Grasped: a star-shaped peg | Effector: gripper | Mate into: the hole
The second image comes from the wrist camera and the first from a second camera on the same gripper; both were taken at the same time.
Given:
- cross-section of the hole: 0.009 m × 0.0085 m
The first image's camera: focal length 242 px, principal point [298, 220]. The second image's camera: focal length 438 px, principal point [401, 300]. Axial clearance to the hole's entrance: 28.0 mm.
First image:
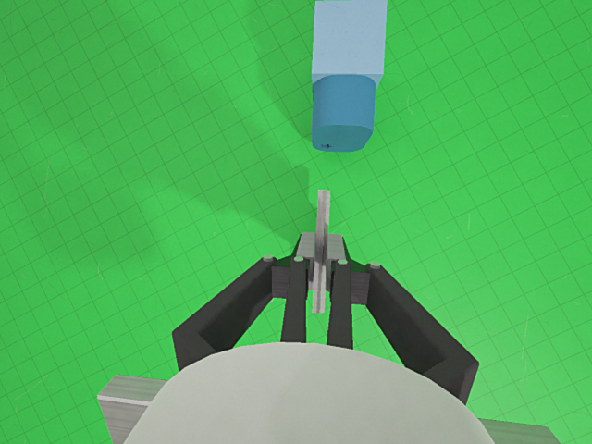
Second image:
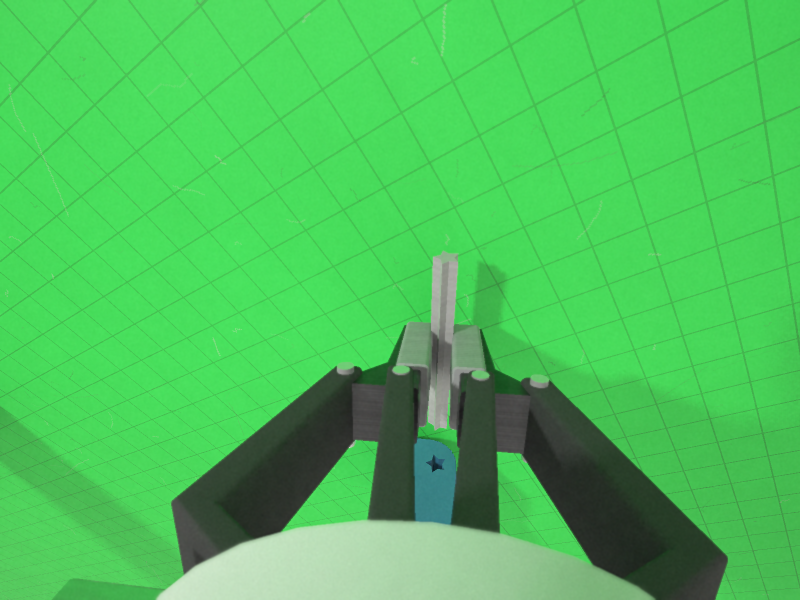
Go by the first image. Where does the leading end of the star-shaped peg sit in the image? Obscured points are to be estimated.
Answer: [323, 190]
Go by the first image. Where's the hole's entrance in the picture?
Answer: [326, 146]
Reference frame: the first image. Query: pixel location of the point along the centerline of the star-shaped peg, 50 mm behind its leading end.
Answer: [319, 269]
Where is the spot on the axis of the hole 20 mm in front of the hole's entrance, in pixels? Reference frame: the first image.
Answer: [324, 177]
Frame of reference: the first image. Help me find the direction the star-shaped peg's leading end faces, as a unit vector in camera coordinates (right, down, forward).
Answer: [0.05, -1.00, 0.00]
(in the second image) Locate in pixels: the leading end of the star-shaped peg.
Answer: [438, 422]
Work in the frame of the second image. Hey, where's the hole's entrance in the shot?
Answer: [436, 463]
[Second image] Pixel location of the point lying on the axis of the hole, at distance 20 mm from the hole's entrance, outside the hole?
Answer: [437, 435]
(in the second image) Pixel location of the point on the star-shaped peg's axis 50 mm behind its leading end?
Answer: [443, 327]
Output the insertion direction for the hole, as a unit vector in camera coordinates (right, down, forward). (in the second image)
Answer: [0.02, 0.81, 0.59]
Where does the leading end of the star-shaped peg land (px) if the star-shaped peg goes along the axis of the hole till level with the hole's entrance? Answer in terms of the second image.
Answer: [436, 463]
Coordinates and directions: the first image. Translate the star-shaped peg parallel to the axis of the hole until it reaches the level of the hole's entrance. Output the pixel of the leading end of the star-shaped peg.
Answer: [326, 146]
